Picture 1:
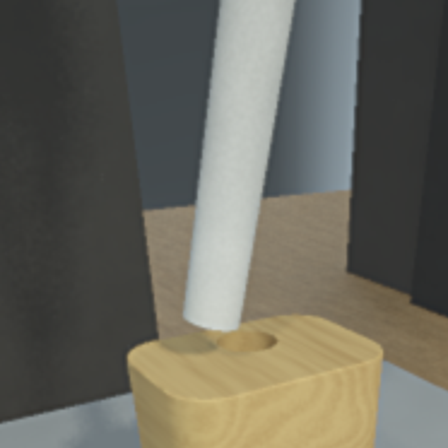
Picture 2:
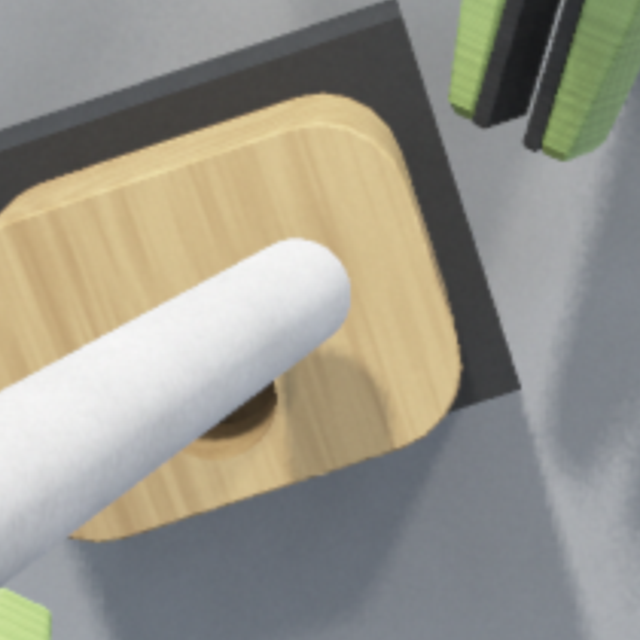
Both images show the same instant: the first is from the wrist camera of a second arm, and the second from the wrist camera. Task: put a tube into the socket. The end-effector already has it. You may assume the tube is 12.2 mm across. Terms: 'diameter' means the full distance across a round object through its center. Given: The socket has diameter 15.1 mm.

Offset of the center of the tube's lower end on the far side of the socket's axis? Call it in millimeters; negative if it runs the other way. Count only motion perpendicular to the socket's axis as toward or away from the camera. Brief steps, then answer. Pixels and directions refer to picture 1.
Picture 1: leading end at [211, 320], socket at [247, 341]
Picture 2: leading end at [298, 293], socket at [213, 398]
Let g be the gap along the axis, d the offset away from picture 1's camera, and s the offset to the right in picture 1
s ≈ -8.0 mm
In picture 1 it looks 4.4 mm out along the axis: 0.95 g + 0.33 d + 0.01 s = 4.4
In picture 2 it looks -13.9 mm out along the axis: 0.23 g + 0.97 d + 0.1 s = -13.9
Solving: g = 10.3 mm, d = -15.9 mm
So: -15.9
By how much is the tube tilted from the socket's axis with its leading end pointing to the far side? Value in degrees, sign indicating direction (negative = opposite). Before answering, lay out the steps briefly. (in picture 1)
If it were straight, the tube would be seen about 73° from end-on
It's seen about 74° from end-on
Its back end leans 74 - 73 = 1° to the far side, so its leading end points to the near side
So: -1
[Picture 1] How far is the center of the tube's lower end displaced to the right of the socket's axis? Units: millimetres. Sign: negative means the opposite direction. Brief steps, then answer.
Leading end at [211, 320], socket at [247, 341]
Gap along the axis ≈ 10.2 mm
Pushed straight in, it lands at [214, 366]
Its miss has a component of 33.9 px left
Scale that way ≈ 4.23 px/mm
Offset = 33.9 / 4.23 = 8.0 mm
So: -8.0
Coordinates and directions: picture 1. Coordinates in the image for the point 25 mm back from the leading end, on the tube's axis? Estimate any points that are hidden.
[230, 190]
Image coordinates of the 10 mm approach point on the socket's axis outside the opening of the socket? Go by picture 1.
[245, 299]
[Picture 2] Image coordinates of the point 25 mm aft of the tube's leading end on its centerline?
[239, 331]
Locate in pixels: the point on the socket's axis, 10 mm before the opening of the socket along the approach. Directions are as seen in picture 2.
[208, 417]
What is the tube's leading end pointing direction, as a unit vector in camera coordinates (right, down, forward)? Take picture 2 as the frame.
[0.18, -0.28, 0.94]
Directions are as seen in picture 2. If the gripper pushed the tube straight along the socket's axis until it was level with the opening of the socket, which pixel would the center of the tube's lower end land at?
[300, 277]
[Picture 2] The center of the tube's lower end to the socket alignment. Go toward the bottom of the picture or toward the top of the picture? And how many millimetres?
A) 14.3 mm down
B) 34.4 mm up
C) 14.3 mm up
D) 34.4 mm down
A
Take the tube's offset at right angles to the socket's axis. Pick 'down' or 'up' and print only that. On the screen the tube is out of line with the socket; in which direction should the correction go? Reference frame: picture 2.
down
